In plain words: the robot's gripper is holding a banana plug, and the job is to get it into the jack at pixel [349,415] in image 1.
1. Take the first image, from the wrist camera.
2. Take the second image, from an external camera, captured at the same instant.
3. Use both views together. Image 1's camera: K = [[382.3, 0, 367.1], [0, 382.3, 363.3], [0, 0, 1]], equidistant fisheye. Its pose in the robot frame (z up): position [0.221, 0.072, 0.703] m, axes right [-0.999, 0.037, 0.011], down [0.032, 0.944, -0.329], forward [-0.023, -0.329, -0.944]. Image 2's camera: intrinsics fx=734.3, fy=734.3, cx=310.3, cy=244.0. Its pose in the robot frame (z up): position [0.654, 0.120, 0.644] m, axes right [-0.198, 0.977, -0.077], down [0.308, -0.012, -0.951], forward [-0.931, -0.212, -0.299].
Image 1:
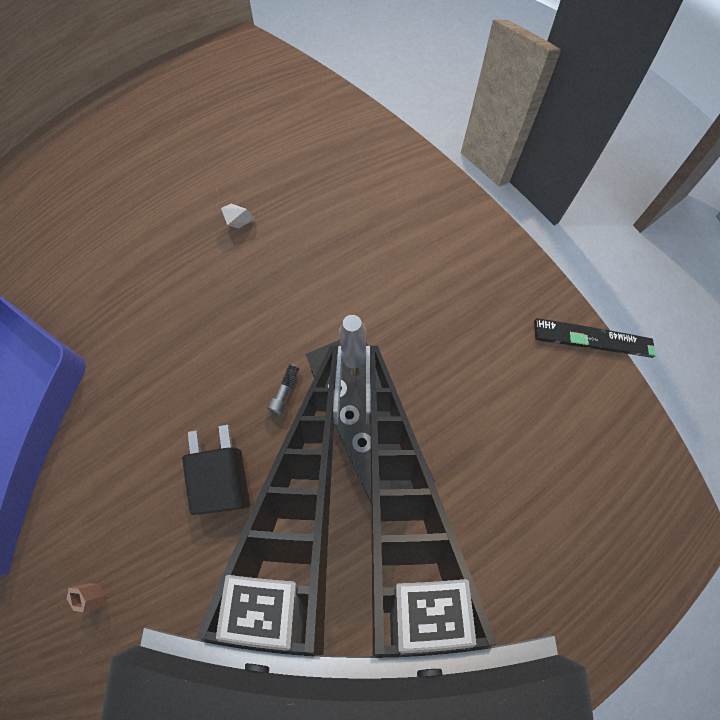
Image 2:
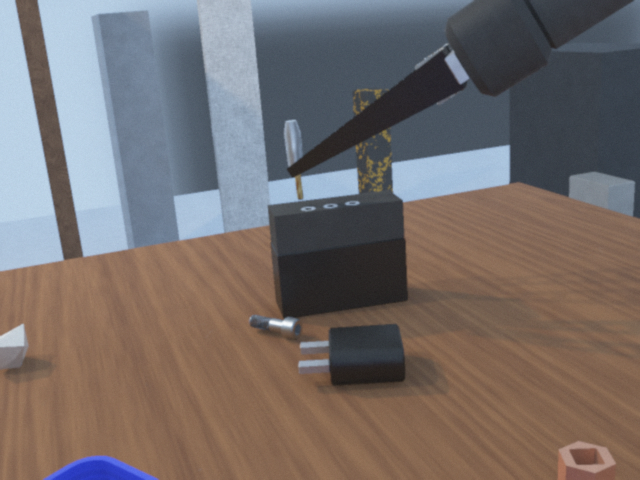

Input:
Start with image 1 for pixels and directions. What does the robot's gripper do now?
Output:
Tilt the banana plug's top 2 degrees down in the image, pivoting on its tip. Move the banana plug 2 mm left and 19 mm down in the image. Then push it straight in.
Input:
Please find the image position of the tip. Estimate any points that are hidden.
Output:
(355, 372)
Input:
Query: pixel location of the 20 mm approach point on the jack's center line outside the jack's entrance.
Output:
(347, 405)
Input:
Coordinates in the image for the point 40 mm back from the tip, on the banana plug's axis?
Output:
(352, 334)
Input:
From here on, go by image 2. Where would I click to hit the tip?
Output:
(300, 199)
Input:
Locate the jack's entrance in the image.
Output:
(330, 206)
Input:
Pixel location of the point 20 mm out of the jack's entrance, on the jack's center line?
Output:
(328, 174)
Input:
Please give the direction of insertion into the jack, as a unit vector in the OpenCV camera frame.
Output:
[0.08, 0.95, 0.30]
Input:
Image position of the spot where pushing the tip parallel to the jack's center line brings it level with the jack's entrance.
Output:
(301, 205)
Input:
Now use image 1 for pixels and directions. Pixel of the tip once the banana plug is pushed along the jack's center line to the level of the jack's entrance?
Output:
(355, 375)
